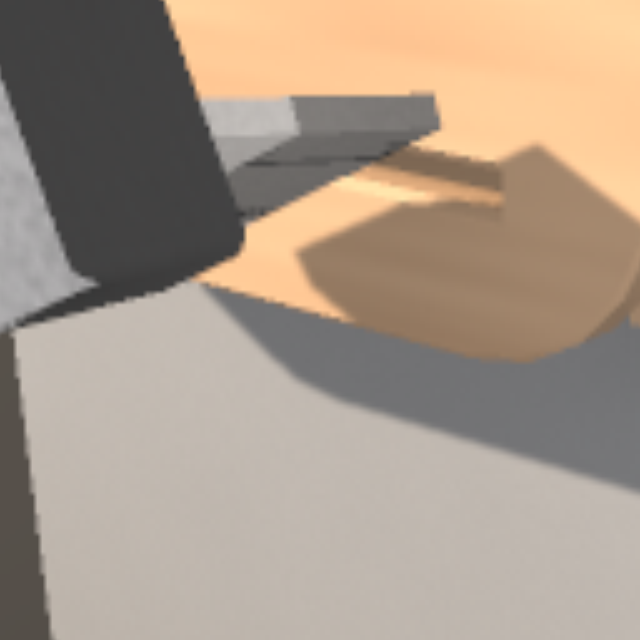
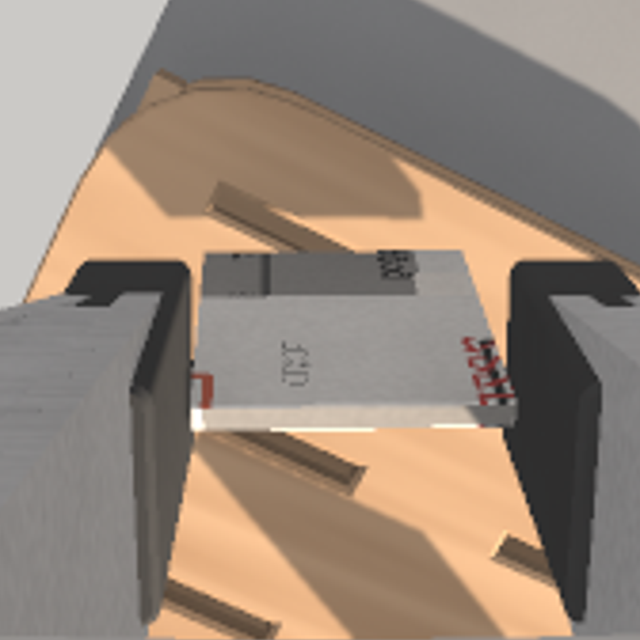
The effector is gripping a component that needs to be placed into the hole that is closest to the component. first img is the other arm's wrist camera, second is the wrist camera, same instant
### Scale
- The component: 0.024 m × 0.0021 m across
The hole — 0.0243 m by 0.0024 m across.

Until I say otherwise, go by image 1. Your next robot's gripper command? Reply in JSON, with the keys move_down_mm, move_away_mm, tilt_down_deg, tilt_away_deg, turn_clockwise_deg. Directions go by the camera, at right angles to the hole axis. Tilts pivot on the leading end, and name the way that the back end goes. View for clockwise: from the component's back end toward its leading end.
{"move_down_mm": 0.0, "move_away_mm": 0.0, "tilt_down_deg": 10, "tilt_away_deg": -2, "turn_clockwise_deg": 26}
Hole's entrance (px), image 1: (353,162)
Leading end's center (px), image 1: (320,172)
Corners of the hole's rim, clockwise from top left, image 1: (223,117), (494,172), (495,212), (226,152)
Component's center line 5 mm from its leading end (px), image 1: (257,175)
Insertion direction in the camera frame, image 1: [0.63, -0.33, 0.70]
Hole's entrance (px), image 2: (332,255)
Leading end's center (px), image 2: (333,260)
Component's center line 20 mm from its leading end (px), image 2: (345,349)
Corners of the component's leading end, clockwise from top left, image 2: (204,251), (461,249), (460,270), (204,272)
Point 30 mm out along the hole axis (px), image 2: (348,331)
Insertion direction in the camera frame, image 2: [-0.02, -0.24, 0.97]
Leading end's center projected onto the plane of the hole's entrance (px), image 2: (332,254)
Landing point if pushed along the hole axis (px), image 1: (353,162)

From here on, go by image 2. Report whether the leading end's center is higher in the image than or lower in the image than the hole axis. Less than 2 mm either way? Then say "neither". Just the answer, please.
neither
